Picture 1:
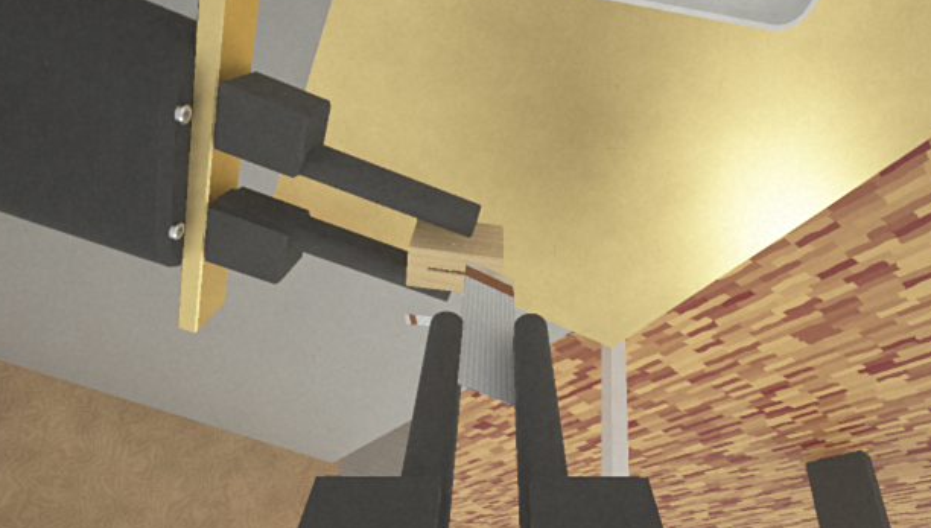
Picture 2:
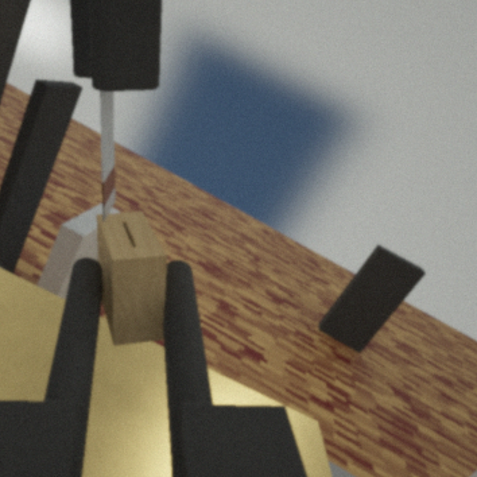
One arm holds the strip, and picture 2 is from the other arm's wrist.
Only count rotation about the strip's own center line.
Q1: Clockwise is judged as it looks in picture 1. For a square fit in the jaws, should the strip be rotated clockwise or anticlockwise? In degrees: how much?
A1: 26° anticlockwise
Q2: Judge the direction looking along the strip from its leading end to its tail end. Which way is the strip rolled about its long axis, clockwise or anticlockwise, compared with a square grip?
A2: anticlockwise
